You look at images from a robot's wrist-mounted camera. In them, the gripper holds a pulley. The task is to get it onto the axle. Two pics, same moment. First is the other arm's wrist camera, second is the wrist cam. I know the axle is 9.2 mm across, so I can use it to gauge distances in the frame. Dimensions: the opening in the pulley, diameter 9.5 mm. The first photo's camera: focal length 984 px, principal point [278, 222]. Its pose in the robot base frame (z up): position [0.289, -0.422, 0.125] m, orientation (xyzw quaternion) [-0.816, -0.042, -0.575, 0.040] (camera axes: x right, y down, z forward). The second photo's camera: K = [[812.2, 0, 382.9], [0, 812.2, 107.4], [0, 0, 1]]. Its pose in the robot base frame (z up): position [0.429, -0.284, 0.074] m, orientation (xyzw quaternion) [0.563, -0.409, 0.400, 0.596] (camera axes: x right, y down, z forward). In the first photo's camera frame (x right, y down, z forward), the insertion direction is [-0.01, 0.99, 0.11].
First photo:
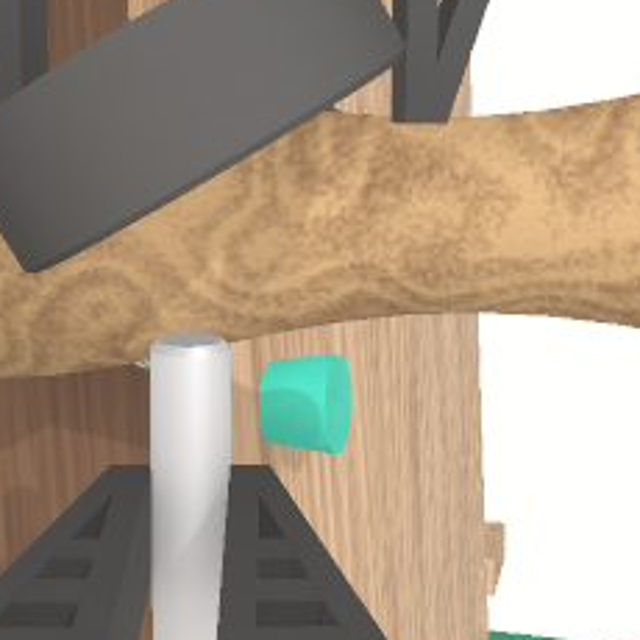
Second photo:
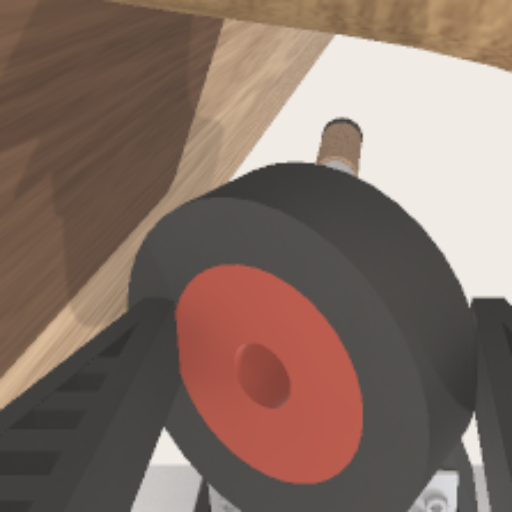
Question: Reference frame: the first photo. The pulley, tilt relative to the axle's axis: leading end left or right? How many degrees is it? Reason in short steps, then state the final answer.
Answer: Leading end at [219, 163]
10 mm back along its center line: [174, 87]
If it were straight, that would be at [218, 75]
The difference has a component of 44.5 px left
At about 8.8 px/mm, that's 44.5 / 8.8 = 5.1 mm
Its back end leans asin(5.1 / 10) = 31° that way, so its leading end points right
Answer: Right, 31°
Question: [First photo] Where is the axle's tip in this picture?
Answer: [190, 339]
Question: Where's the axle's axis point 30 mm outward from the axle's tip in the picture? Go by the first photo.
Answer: [188, 74]
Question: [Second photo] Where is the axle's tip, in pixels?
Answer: [318, 277]
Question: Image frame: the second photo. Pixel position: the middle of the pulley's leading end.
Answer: [328, 321]
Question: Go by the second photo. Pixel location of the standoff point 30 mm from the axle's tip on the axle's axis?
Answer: [301, 380]
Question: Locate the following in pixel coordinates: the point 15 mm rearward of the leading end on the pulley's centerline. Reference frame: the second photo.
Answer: [264, 373]
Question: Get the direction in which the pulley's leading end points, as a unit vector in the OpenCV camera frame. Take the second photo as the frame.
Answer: [0.51, -0.25, 0.82]
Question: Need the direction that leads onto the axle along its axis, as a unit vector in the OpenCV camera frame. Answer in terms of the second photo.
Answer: [0.00, -0.27, 0.96]
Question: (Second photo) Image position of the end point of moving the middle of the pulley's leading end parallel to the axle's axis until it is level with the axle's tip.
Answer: [336, 260]
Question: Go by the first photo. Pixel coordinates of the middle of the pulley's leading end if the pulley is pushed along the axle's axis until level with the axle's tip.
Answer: [219, 333]
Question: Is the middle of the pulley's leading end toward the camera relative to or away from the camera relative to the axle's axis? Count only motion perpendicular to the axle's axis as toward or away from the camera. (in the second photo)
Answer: Toward
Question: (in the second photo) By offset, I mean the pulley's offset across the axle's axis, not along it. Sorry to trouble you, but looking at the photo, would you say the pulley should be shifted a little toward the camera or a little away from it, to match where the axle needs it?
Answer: away
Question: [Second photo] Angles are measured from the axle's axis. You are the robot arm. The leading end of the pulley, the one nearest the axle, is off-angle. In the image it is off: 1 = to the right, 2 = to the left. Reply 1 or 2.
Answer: 1
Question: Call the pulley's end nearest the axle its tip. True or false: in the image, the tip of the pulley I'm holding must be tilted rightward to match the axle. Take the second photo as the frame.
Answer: False
